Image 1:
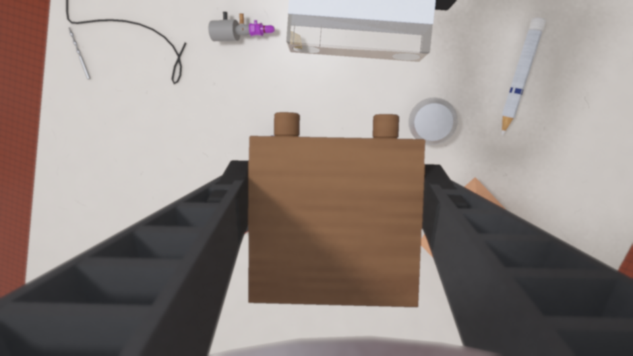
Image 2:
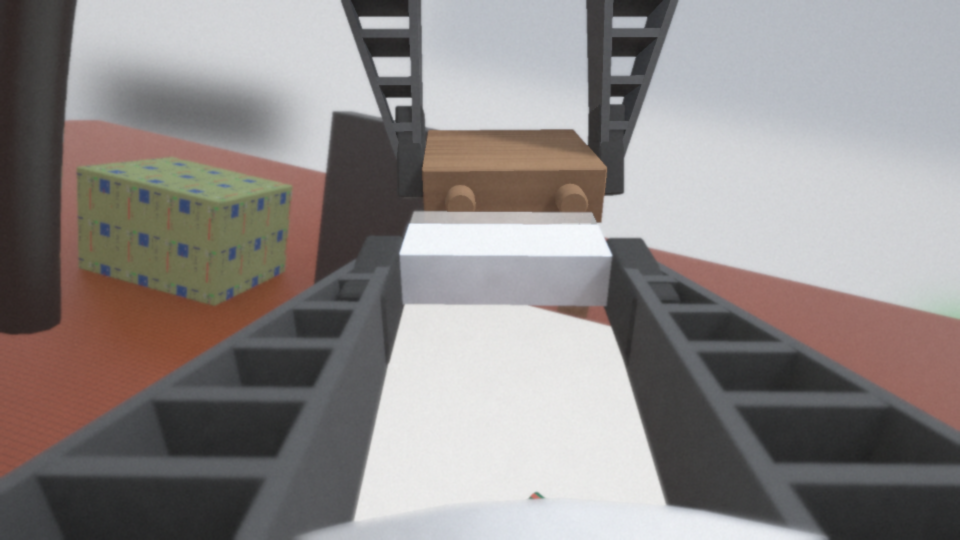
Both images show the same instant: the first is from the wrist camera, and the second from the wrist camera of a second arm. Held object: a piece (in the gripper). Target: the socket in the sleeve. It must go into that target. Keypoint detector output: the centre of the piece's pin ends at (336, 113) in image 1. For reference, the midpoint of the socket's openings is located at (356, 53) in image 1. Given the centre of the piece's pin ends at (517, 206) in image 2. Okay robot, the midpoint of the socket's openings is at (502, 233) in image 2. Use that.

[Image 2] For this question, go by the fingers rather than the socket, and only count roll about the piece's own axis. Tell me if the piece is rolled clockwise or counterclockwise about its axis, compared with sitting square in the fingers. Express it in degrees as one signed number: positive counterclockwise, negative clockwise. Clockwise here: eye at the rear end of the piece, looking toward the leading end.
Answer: 0

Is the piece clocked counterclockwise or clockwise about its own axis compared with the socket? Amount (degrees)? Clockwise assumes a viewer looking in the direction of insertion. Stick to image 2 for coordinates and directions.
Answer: 0°

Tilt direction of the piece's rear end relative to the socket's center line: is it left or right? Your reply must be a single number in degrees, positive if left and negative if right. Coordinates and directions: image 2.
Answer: 3

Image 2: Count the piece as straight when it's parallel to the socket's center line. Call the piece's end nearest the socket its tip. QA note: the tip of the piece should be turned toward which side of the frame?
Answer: Left
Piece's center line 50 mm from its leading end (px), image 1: (332, 276)
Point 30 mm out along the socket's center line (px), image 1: (347, 154)
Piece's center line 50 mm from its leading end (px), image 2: (502, 156)
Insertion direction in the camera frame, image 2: [-0.01, 0.44, -0.90]
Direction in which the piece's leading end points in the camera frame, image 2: [0.05, 0.44, -0.90]
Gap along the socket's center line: 18.1 mm
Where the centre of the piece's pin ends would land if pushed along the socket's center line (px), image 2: (520, 233)
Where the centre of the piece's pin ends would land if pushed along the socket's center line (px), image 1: (341, 51)
